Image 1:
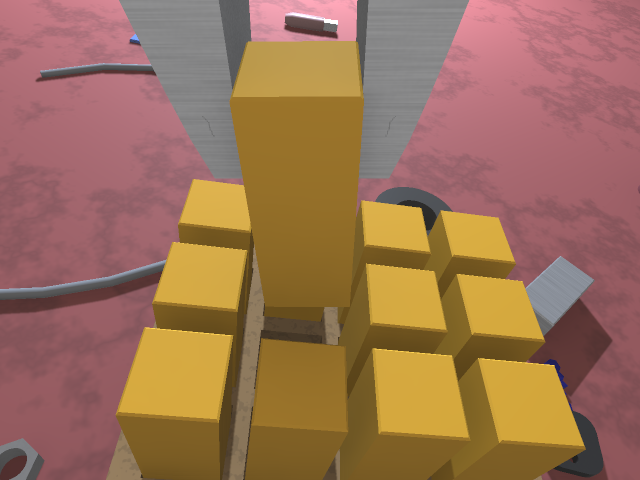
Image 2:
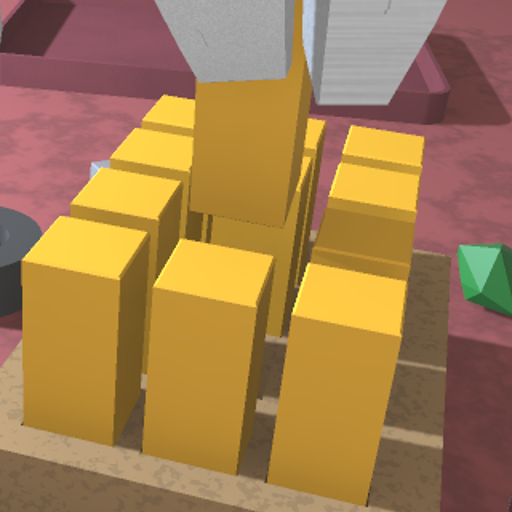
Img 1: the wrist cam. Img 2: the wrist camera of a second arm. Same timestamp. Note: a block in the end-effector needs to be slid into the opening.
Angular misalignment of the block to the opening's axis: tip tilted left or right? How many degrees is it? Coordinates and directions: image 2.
Right, 0.9°
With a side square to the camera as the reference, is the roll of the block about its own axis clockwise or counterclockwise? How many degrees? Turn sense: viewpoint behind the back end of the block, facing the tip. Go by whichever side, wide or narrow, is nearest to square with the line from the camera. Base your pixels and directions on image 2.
Clockwise, 9.4°
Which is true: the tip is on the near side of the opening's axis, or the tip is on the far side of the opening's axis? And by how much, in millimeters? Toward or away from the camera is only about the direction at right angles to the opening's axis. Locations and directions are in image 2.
0.0 mm
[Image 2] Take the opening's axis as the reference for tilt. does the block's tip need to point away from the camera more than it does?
no
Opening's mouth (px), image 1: (289,360)
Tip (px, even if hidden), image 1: (308,274)
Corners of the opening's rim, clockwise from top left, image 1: (261,329), (322,335), (321,394), (254,388)
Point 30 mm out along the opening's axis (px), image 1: (302,305)
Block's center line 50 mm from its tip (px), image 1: (300,80)
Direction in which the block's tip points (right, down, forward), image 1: [0.01, 0.68, 0.74]
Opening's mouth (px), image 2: (227,364)
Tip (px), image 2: (246,194)
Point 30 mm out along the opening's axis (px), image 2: (240,249)
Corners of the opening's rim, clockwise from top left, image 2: (195,332), (277,349), (261,399), (173,380)
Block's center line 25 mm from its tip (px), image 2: (256,87)
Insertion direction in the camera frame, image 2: [-0.07, 0.88, 0.48]
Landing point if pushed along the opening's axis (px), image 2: (226,364)
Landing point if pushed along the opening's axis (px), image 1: (289,360)
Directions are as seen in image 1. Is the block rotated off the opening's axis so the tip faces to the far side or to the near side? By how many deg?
Far side, 1.9°
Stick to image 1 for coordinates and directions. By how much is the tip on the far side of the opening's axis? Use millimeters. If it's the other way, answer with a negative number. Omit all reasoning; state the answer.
0.0
